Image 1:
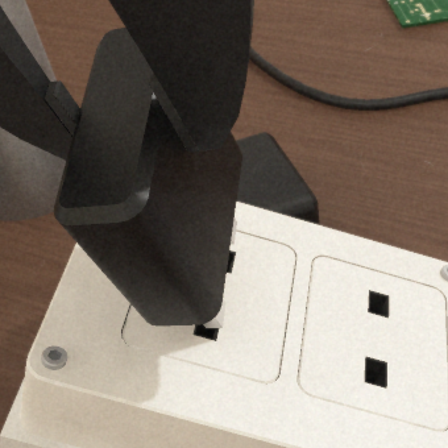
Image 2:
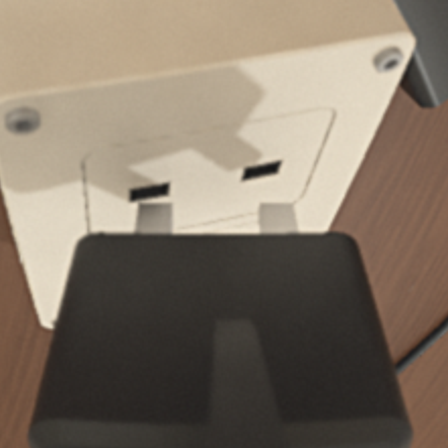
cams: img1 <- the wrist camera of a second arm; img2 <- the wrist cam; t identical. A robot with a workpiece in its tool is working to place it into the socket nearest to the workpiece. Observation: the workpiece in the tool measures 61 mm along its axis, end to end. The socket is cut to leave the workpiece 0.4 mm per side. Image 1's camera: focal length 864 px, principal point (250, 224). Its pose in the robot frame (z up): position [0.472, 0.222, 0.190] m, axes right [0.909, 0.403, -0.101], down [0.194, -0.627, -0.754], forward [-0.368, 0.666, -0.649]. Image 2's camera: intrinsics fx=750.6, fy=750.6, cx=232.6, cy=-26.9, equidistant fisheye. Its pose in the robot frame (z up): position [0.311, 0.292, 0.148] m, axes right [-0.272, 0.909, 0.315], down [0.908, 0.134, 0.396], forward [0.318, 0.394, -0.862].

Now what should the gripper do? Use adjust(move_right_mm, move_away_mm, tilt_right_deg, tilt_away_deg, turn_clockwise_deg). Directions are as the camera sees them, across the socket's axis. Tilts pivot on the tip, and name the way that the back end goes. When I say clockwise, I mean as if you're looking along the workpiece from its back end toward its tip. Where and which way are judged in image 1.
adjust(-0.3, -0.1, 27, 21, 1)
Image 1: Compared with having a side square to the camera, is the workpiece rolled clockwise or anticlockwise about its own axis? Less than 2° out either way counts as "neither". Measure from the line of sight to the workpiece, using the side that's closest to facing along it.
clockwise
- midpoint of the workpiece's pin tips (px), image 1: (222, 274)
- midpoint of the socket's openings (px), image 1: (215, 291)
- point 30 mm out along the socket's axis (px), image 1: (246, 201)
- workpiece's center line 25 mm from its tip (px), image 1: (185, 217)
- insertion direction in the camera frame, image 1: [-0.25, 0.70, 0.67]
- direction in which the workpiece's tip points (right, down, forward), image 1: [0.29, 0.53, 0.80]
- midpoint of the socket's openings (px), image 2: (206, 181)
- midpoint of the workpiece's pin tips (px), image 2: (215, 210)
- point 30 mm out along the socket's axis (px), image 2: (255, 327)
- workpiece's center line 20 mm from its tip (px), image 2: (217, 277)
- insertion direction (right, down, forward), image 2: [-0.29, -0.69, 0.67]
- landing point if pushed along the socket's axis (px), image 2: (206, 182)
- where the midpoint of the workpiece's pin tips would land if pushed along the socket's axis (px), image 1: (217, 291)
